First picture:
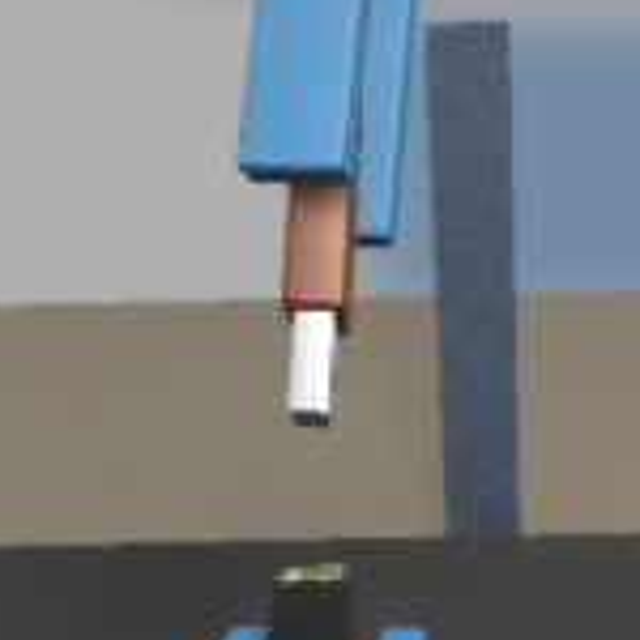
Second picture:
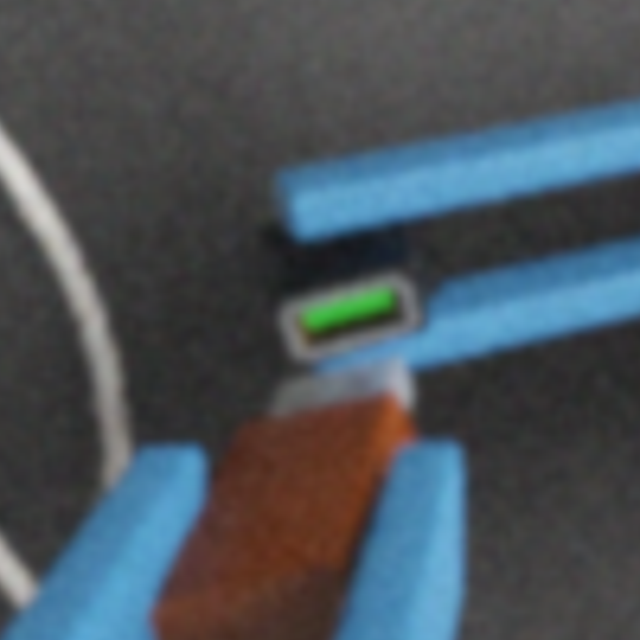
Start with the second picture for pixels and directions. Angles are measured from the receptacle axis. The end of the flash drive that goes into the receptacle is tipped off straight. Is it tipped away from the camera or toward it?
away

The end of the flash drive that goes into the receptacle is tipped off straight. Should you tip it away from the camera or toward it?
toward

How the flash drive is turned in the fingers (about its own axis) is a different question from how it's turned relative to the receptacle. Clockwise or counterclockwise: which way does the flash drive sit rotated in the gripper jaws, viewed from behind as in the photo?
Counterclockwise

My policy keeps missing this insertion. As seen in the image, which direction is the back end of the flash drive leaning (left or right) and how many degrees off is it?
Left, 8.0 degrees

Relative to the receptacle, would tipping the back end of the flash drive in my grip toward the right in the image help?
Yes

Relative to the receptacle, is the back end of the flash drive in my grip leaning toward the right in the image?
No
